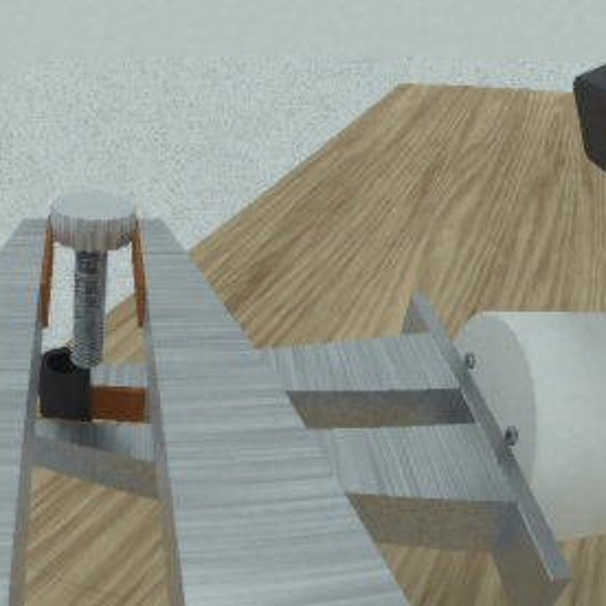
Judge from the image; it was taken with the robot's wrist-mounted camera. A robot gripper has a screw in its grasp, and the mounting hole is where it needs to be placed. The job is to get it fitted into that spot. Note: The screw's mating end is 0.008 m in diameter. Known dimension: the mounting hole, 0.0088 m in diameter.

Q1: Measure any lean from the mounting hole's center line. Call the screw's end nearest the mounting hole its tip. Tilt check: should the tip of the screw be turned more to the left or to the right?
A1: right
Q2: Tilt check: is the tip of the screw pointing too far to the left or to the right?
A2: left
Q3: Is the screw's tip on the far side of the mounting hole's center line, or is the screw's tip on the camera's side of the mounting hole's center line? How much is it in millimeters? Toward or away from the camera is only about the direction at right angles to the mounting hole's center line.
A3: 0.3 mm to the far side
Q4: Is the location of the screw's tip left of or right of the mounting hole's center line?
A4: right
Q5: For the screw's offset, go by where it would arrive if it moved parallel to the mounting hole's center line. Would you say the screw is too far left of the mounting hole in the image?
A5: No
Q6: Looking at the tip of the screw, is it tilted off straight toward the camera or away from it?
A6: Toward
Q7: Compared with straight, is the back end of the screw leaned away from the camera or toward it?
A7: Away from the camera
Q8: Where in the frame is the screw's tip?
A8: [87, 360]
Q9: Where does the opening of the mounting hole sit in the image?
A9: [64, 362]
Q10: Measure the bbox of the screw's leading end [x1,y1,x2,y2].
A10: [71, 352, 102, 368]
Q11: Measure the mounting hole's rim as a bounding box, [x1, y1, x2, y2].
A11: [46, 352, 81, 372]
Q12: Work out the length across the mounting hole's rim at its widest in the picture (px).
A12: 35
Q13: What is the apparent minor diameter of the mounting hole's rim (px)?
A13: 20
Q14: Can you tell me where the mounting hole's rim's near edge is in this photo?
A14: [64, 372]
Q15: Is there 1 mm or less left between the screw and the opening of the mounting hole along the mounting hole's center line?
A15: yes
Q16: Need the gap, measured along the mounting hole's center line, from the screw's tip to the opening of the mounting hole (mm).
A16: 0.4
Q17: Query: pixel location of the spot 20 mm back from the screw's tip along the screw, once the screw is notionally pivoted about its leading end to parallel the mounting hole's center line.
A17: [86, 291]
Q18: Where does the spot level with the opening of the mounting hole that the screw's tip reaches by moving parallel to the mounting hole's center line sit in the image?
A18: [87, 361]
